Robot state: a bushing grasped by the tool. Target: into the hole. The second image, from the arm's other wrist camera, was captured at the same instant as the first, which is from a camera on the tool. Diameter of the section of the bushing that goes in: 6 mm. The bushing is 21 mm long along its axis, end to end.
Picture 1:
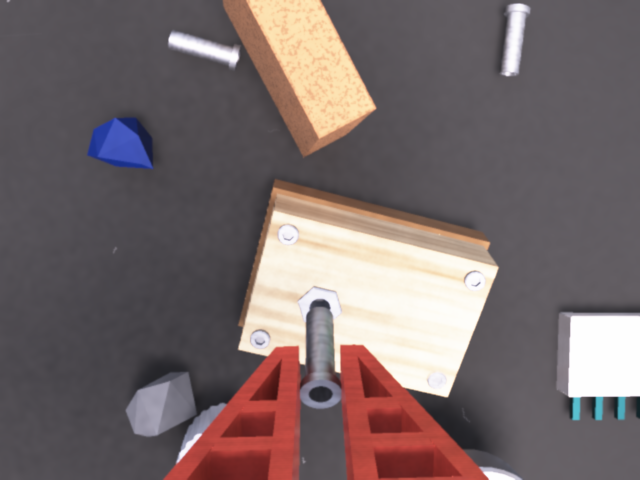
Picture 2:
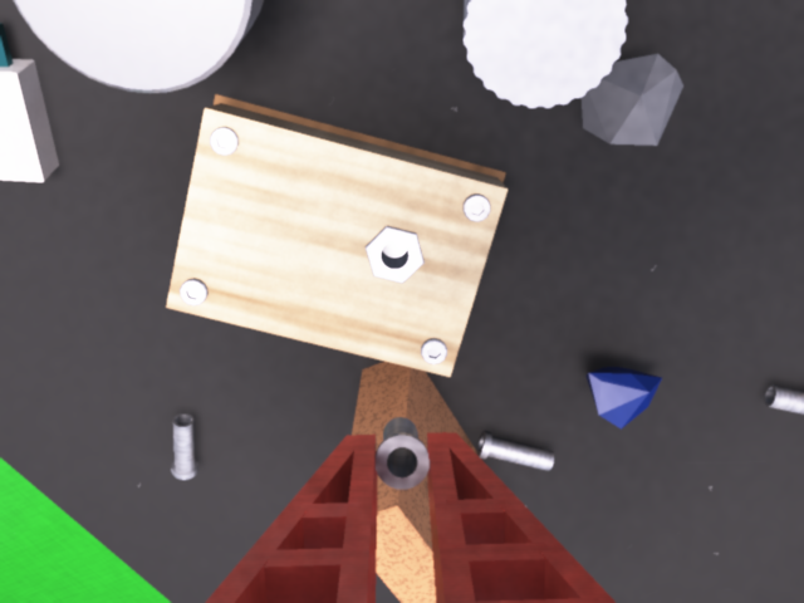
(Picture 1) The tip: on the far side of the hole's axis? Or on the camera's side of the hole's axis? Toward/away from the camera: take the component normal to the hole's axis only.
Camera's side
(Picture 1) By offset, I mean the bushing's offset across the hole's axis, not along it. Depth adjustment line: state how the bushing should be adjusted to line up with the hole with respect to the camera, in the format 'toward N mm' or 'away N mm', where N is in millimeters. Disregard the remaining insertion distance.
away 21 mm
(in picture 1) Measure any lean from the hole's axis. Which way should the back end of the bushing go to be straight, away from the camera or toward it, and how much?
Toward the camera, 15 degrees.
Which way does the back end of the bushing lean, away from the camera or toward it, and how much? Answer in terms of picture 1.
Away from the camera, 15 degrees.
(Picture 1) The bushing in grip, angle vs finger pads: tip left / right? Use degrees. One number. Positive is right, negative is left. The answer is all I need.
+1
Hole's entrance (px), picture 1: (319, 308)
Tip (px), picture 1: (319, 317)
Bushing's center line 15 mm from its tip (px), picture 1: (320, 368)
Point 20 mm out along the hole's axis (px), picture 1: (320, 341)
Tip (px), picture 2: (400, 434)
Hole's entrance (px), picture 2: (394, 255)
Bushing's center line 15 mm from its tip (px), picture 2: (401, 452)
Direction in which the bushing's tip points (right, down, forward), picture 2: [-0.01, -0.03, 1.00]
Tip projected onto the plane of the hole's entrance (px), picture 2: (397, 343)
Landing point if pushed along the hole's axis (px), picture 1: (317, 242)
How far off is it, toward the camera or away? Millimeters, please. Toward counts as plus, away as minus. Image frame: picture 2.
-21 mm
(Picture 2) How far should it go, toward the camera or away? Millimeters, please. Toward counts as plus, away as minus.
+21 mm
